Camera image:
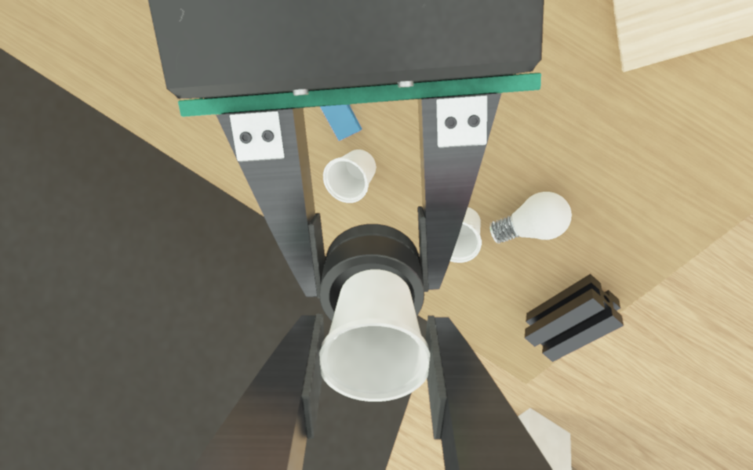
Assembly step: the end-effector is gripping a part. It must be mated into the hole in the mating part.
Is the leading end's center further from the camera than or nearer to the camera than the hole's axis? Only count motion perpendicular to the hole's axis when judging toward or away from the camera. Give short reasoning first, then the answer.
Leading end at (375, 297), hole at (371, 298)
Gap along the axis ≈ 8.3 mm
Pushed straight in, it lands at (375, 283)
Its miss has a component of 14.8 px nearer to the camera
Scale that way ≈ 2.02 px/mm
Offset = 14.8 / 2.02 = 7.3 mm
Answer: nearer
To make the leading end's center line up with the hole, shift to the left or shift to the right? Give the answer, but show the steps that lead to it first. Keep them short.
Leading end at (375, 297), hole at (371, 298)
Gap along the axis ≈ 8.3 mm
Pushed straight in, it lands at (375, 283)
Its miss has a component of 3.5 px to the right
Scale that way ≈ 2.6 px/mm
Offset = 3.5 / 2.6 = 1.3 mm
Answer: left
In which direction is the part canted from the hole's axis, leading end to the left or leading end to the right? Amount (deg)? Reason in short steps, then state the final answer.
Leading end at (375, 297)
30 mm back along its center line: (374, 361)
If it were straight, that would be at (374, 361)
The difference has a component of 0.0 px to the left
At about 3.26 px/mm, that's 0.0 / 3.26 = 0.0 mm
Its rear end leans asin(0.0 / 30) = 0° that way
Answer: 0°
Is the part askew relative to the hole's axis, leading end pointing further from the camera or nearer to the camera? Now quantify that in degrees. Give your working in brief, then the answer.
If it were straight, the part would be seen about 40° from end-on
It's seen about 40° from end-on
Its rear end leans 40 - 40 = 0°
Answer: 0°
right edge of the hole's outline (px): (414, 298)
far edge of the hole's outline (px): (371, 329)
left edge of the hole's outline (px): (329, 297)
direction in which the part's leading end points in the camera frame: [0.01, -0.53, 0.85]
